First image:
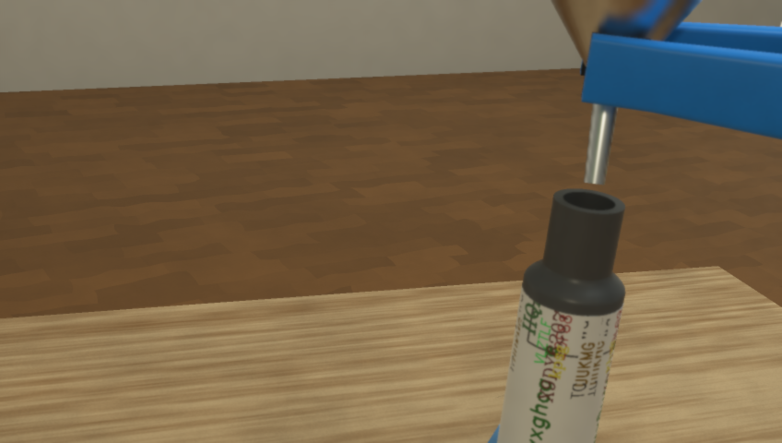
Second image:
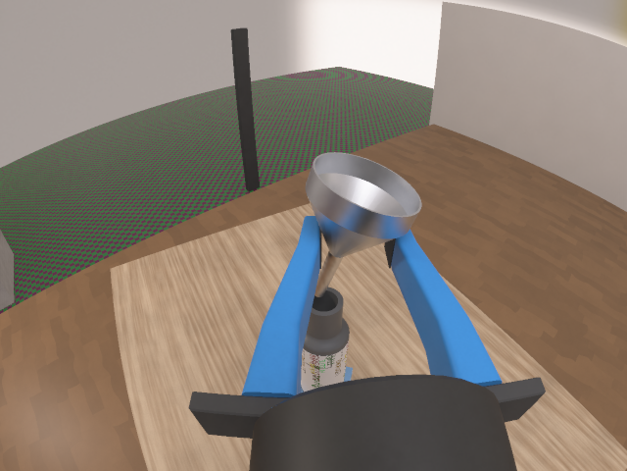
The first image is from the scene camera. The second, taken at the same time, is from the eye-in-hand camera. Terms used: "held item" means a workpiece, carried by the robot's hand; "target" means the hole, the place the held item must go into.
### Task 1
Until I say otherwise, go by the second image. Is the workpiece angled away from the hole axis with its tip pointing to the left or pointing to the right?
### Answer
left

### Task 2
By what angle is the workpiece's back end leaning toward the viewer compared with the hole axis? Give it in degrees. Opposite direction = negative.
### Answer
-1

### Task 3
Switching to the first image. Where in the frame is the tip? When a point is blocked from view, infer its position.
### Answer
(594, 183)

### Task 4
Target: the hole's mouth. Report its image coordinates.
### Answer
(589, 200)

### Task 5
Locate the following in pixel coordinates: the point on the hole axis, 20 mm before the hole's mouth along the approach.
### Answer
(601, 132)

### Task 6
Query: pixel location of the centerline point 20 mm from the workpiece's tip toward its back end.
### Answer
(604, 111)

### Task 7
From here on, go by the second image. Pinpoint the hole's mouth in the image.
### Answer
(323, 300)

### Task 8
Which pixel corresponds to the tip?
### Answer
(318, 292)

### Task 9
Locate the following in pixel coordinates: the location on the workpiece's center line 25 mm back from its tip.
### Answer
(335, 255)

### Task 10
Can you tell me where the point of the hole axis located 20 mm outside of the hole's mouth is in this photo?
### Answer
(324, 272)

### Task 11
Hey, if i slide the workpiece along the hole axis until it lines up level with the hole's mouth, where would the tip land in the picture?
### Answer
(318, 301)

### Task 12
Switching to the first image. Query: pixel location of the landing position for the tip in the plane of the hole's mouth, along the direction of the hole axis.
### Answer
(590, 204)
